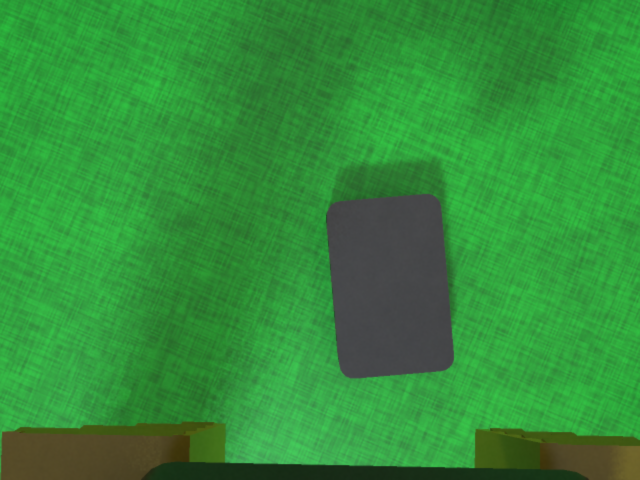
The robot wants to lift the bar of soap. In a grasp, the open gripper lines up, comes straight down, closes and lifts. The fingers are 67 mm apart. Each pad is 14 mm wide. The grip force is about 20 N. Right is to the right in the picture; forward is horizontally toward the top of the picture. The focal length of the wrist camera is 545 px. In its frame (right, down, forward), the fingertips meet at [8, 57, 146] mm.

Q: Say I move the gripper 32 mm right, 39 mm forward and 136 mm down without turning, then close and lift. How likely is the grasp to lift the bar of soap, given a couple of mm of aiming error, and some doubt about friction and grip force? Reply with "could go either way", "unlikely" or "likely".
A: could go either way

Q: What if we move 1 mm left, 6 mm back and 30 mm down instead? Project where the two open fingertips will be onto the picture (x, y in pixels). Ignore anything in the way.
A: [237, 433] and [444, 438]

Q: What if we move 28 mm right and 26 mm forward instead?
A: [331, 351] and [580, 356]

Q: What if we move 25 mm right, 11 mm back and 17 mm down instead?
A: [317, 464] and [540, 469]

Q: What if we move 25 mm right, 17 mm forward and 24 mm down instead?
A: [319, 366] and [534, 370]

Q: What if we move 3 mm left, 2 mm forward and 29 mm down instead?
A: [231, 410] and [439, 414]

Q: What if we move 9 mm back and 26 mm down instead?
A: [237, 448] and [449, 452]
